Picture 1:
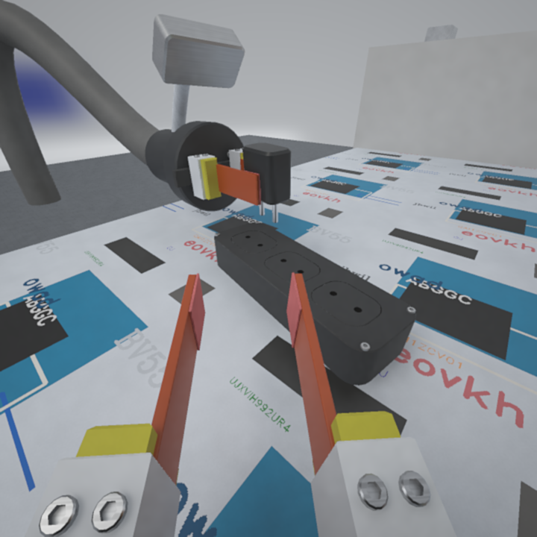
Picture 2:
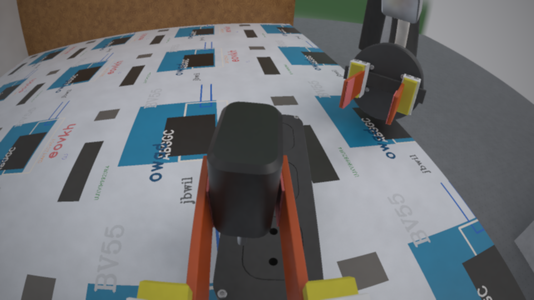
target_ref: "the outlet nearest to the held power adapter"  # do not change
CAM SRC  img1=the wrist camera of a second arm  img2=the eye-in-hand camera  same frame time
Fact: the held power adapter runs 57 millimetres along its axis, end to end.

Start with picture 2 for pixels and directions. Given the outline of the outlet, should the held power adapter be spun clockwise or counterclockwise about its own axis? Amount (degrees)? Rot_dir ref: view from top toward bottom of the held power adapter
counterclockwise, 1°

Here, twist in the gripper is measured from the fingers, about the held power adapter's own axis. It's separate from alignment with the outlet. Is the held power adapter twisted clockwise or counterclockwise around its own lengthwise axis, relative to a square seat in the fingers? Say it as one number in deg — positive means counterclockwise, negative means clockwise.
-6

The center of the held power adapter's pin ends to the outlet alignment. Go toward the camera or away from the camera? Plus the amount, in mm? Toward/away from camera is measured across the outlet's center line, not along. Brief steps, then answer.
Picture 2: bottom at [243, 225], outlet at [273, 246]
Picture 1: bottom at [268, 218], outlet at [253, 240]
Let g be the gap along the axis, d the offset away from picture 2's camera, and s the offset to the right in picture 2
s ≈ -15.4 mm
In picture 2 it looks 7.8 mm out along the axis: 0.5 g + 0.86 d + 0.09 s = 7.8
In picture 1 it looks 18.9 mm out along the axis: 0.88 g - 0.39 d - 0.25 s = 18.9
Solving: g = 17.4 mm, d = 0.6 mm
So: toward, 0.6 mm

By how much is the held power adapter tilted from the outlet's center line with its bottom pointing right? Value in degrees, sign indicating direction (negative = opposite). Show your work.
Bottom at [243, 225]
50 mm back along its center line: [248, 143]
If it were straight, that would be at [242, 143]
The difference has a component of 5.9 px right
At about 2.86 px/mm, that's 5.9 / 2.86 = 2.1 mm
Its top leans asin(2.1 / 50) = 2° that way, so its bottom points left
So: -2
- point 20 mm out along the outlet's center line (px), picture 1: [253, 219]
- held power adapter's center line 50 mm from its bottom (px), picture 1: [266, 156]
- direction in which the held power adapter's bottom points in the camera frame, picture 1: [0.04, 0.81, 0.58]
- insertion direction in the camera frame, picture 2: [-0.05, 0.78, 0.63]
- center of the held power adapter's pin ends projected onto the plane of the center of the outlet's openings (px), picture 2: [244, 243]
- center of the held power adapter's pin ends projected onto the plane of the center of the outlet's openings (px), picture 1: [268, 236]

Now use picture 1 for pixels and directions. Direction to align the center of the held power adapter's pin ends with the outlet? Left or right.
left

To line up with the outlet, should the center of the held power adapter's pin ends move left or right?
left
